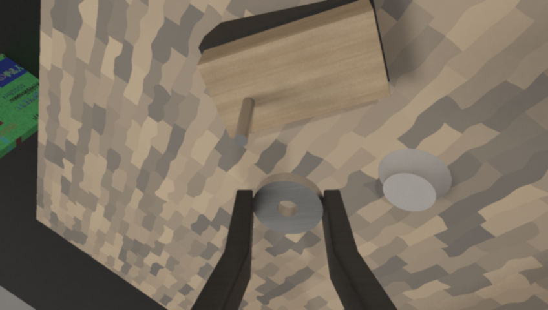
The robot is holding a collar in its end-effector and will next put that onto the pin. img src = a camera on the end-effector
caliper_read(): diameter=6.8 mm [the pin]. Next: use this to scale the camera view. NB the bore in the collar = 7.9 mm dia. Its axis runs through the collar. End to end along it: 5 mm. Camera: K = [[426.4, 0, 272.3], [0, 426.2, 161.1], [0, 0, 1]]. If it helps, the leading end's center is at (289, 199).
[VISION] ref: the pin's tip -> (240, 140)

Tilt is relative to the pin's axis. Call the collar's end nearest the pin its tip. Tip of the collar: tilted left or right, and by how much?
Right by 6°

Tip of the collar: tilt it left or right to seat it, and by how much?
Left by 6°

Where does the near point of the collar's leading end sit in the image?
(294, 173)

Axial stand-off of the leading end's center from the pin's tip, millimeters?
42.8 mm

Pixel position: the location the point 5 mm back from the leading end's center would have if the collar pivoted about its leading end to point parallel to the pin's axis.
(288, 208)

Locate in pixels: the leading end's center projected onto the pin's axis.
(227, 200)

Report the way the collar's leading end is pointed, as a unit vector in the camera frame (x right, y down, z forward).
[0.16, -0.58, 0.80]

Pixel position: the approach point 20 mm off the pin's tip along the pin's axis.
(235, 166)

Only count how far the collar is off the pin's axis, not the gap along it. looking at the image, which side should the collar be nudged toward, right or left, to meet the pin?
left

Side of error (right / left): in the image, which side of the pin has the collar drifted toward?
Right

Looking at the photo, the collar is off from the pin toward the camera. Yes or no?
Yes

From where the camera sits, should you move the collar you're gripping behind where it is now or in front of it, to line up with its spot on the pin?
Behind

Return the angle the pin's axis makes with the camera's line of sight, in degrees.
34

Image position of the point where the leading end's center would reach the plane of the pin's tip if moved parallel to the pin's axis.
(291, 139)
